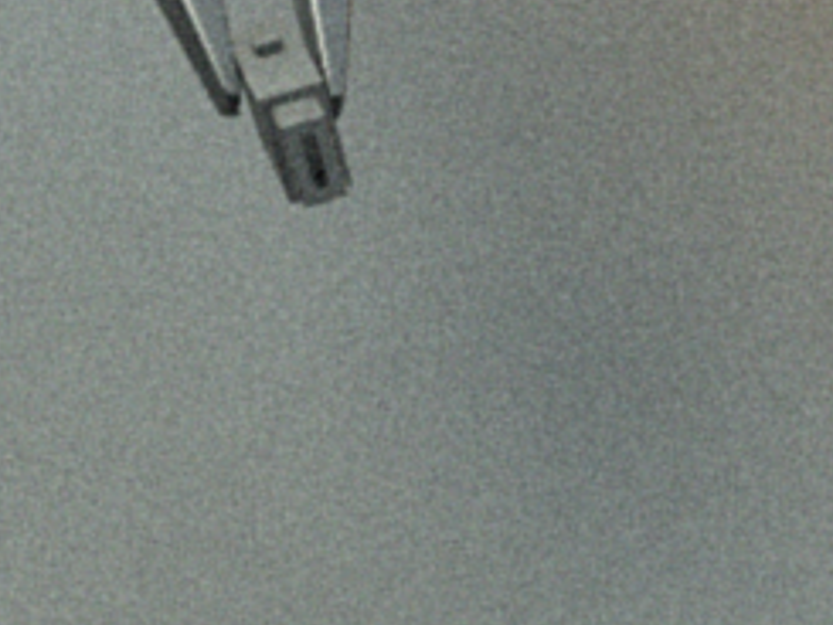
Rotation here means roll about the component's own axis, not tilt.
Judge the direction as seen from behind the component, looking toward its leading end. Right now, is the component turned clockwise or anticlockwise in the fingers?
clockwise

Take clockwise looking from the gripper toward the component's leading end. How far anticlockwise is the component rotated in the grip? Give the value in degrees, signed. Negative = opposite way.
-19
